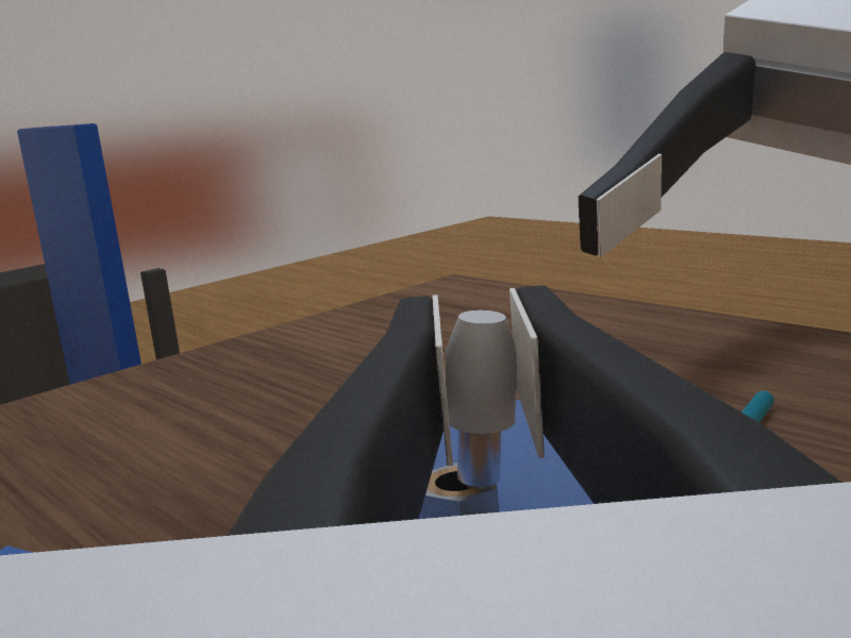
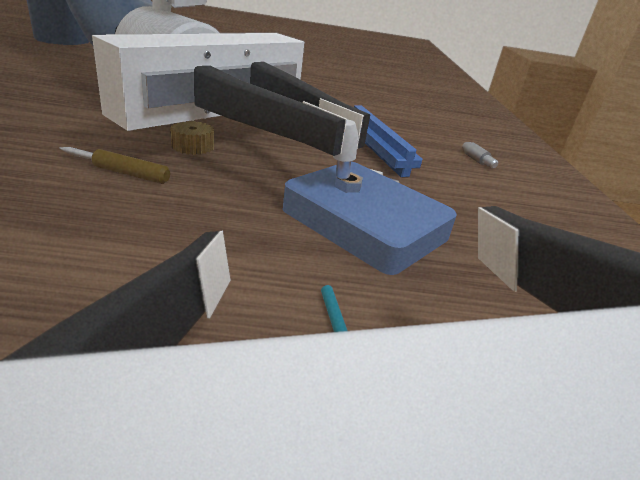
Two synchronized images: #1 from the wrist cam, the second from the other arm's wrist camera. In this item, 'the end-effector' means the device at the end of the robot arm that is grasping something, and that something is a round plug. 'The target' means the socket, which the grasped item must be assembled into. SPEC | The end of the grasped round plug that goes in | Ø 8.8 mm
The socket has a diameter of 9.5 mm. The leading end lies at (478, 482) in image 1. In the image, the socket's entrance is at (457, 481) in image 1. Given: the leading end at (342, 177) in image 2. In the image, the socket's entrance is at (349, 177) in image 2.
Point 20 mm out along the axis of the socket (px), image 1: (449, 390)
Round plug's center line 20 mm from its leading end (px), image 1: (480, 391)
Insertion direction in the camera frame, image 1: [0.09, 0.96, 0.26]
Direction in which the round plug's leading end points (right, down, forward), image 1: [0.00, 0.96, 0.29]
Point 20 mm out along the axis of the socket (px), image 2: (355, 147)
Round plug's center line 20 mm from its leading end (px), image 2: (345, 147)
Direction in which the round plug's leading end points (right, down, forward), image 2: [-0.06, 0.82, 0.57]
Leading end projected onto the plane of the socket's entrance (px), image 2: (342, 177)
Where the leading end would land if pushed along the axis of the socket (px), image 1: (478, 484)

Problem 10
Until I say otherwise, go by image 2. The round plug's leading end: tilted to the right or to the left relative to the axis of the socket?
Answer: Right

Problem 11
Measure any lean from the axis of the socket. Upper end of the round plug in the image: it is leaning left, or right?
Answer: left

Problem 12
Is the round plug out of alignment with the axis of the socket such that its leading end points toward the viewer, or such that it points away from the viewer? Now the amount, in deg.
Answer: 3° away

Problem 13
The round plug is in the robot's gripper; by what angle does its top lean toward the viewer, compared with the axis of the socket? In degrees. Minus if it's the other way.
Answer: 3

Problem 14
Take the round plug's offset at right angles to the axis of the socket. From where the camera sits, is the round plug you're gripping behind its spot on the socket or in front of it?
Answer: In front

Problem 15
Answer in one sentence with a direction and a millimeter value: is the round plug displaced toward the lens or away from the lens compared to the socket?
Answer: It is displaced 2 mm toward the lens.
